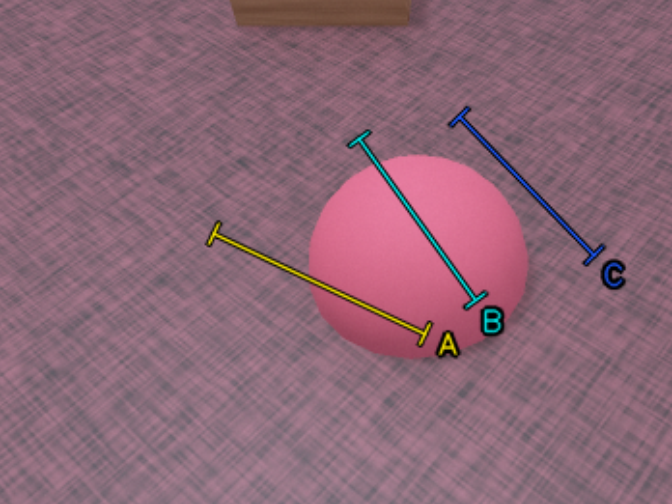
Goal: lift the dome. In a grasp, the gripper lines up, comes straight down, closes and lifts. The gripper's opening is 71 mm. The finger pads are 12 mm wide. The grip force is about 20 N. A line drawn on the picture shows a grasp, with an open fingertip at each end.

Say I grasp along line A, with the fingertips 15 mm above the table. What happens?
A finger catches its edge, and pushes it aside.
